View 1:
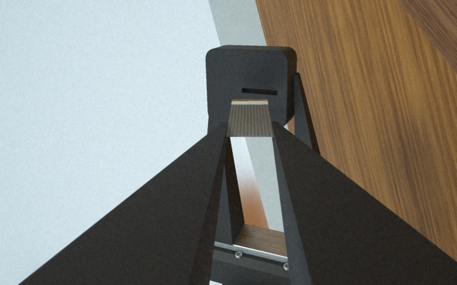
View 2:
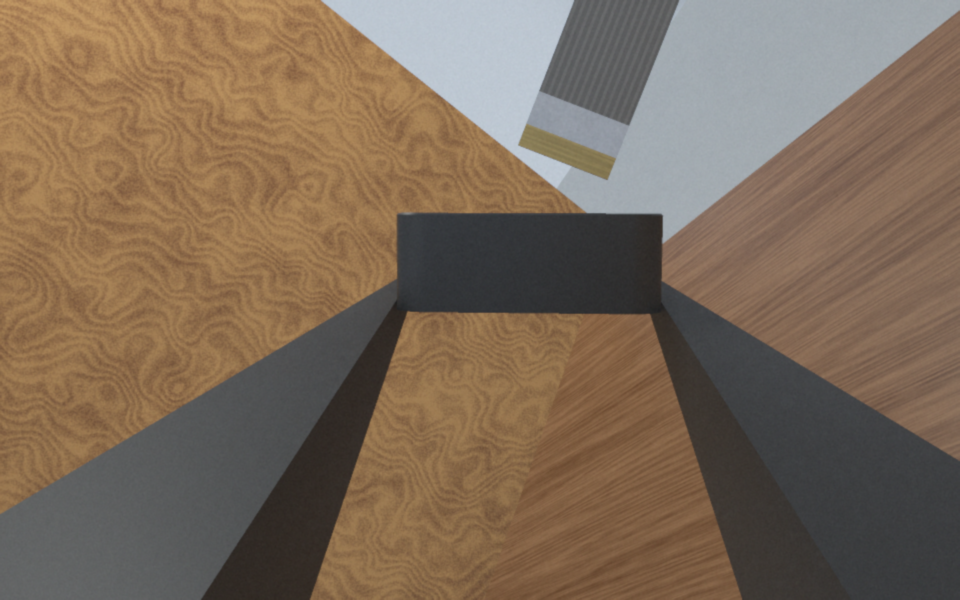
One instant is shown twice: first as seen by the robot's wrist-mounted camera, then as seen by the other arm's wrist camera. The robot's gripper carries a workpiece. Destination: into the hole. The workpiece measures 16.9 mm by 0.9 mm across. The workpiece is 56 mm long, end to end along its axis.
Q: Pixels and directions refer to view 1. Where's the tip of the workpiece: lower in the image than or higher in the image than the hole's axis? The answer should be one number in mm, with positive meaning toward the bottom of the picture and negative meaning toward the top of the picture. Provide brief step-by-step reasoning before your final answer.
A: Leading end at (249,100), hole at (259,91)
Gap along the axis ≈ 9.0 mm
Pushed straight in, it lands at (256,95)
Its miss has a component of 4.3 px toward the bottom of the picture
Scale that way ≈ 1.95 px/mm
Offset = 4.3 / 1.95 = 2.2 mm
So: +2.2
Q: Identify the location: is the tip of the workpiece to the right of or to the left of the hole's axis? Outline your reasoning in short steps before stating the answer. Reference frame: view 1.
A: Leading end at (249,100), hole at (259,91)
Gap along the axis ≈ 9.0 mm
Pushed straight in, it lands at (256,95)
Its miss has a component of 2.9 px left
Scale that way ≈ 1.9 px/mm
Offset = 2.9 / 1.9 = 1.5 mm
So: Left
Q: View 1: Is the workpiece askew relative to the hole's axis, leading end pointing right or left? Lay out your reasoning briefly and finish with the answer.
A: Leading end at (249,100)
50 mm back along its center line: (249,131)
If it were straight, that would be at (202,131)
The difference has a component of 44.4 px right
At about 2.48 px/mm, that's 44.4 / 2.48 = 17.9 mm
Its tail end leans asin(17.9 / 50) = 21° that way, so its leading end points left
So: Left
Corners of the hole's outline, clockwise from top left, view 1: (242,88), (276,90), (276,95), (242,92)
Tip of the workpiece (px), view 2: (562,162)
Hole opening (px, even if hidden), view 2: (570,214)
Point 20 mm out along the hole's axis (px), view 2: (571,100)
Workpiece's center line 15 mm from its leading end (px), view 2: (594,81)
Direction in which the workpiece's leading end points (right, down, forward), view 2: [-0.36, 0.93, 0.09]
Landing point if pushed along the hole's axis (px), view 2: (561,214)
